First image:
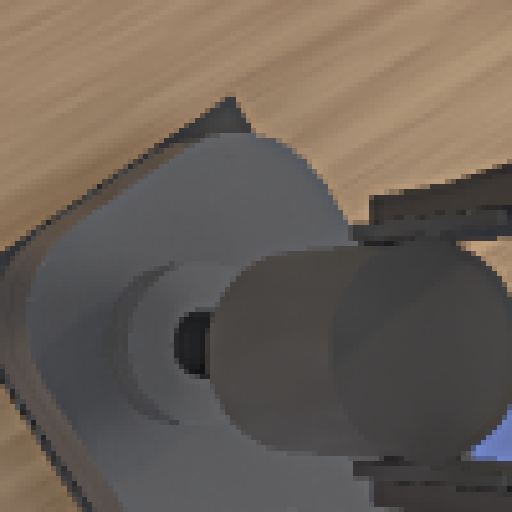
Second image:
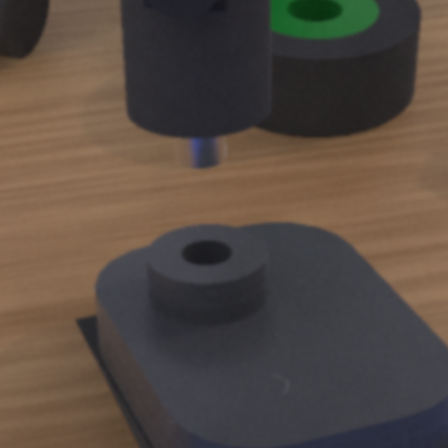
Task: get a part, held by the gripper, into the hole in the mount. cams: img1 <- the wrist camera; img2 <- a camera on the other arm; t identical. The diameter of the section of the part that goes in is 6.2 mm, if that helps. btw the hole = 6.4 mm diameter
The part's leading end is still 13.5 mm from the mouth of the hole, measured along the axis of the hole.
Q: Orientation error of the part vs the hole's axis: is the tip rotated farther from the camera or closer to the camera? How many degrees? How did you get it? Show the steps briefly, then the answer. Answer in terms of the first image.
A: Tip at (265, 352)
20 mm back along its center line: (372, 350)
If it were straight, that would be at (372, 350)
The difference has a component of 0.0 px farther from the camera
At about 11.04 px/mm, that's 0.0 / 11.04 = 0.0 mm
Its back end leans asin(0.0 / 20) = 0° that way
Final answer: 0°
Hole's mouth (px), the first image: (204, 343)
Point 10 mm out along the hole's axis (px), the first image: (250, 342)
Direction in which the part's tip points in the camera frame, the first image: [-0.50, 0.03, 0.86]
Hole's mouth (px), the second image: (206, 252)
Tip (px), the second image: (200, 158)
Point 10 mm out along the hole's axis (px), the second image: (204, 181)
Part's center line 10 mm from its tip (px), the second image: (198, 81)
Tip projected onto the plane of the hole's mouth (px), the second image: (204, 256)
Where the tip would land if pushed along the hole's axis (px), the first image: (203, 352)
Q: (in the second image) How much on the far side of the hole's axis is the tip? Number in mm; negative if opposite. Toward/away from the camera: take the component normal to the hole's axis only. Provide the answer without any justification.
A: -0.8
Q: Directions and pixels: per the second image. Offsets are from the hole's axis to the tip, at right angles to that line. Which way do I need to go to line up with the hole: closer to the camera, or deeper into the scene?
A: Deeper into the scene.
